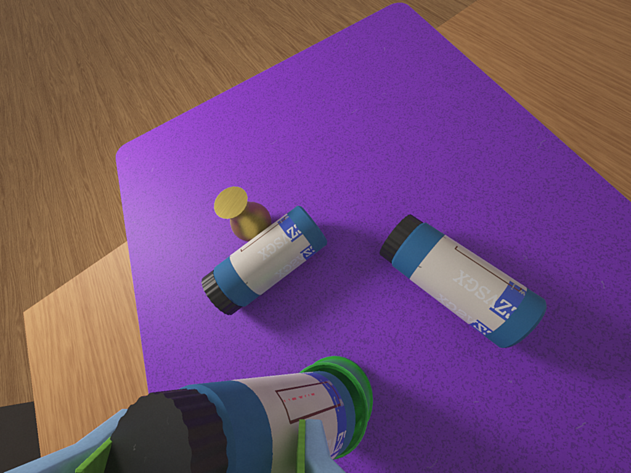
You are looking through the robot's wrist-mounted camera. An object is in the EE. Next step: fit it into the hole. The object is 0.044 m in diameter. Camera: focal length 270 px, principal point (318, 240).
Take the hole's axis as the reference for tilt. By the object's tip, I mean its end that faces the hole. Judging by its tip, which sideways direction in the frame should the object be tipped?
Left

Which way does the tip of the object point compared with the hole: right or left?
Right

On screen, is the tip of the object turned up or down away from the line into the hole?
down

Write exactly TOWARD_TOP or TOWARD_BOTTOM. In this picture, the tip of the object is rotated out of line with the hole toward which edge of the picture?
TOWARD_BOTTOM

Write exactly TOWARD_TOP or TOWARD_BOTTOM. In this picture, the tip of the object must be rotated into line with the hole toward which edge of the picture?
TOWARD_TOP
